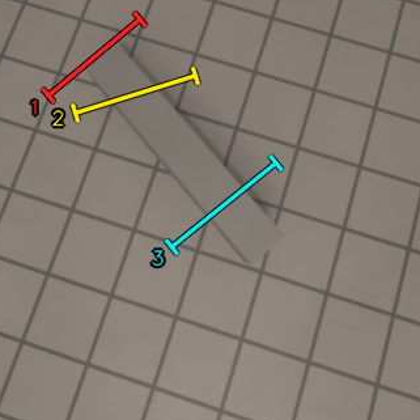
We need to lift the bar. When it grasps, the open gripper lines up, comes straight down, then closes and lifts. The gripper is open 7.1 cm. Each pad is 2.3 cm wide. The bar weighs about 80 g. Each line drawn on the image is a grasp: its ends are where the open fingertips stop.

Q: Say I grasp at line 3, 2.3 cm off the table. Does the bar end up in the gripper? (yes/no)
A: yes
